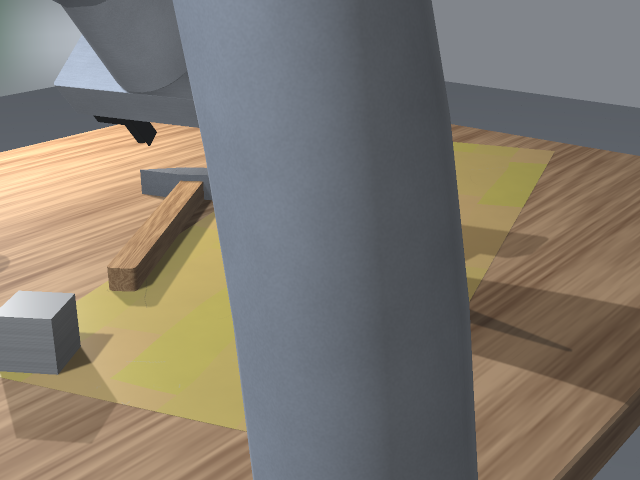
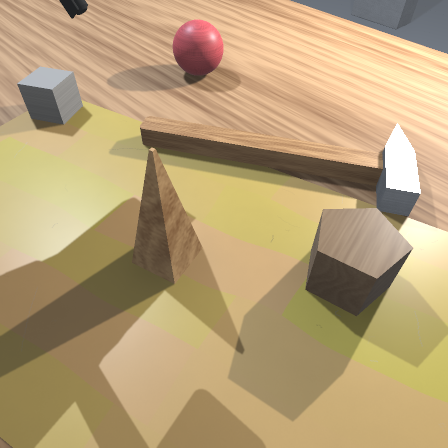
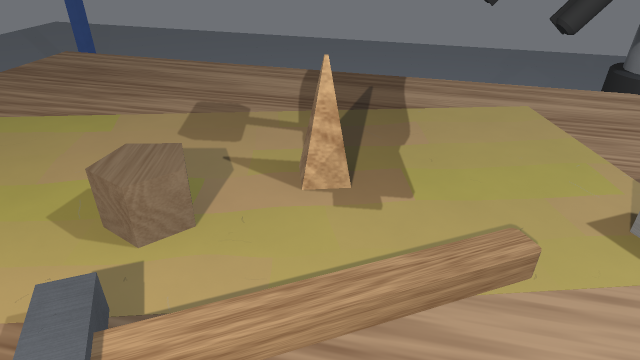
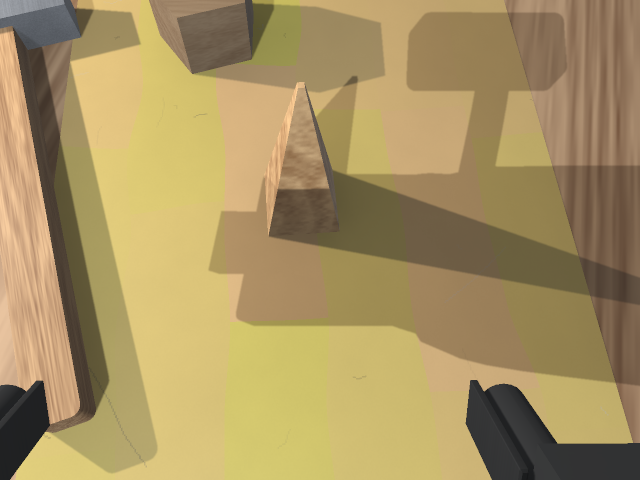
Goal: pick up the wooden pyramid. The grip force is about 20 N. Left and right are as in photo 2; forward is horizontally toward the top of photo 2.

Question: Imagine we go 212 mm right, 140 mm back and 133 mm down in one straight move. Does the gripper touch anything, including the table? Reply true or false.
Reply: true
